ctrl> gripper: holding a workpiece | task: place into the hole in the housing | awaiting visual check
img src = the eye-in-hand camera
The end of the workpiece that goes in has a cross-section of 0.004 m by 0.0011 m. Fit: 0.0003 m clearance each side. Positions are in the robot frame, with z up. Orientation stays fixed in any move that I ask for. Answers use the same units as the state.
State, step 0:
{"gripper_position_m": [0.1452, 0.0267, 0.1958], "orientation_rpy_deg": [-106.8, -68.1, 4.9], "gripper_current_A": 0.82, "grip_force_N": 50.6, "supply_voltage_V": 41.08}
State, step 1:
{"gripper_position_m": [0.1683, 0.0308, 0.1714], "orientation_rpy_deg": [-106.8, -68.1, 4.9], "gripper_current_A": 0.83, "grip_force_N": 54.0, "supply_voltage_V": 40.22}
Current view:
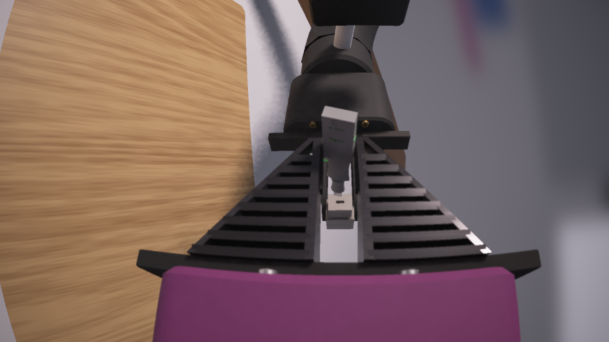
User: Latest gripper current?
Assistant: 0.83 A

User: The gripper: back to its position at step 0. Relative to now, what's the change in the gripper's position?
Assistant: [-0.0231, -0.0041, 0.0244]
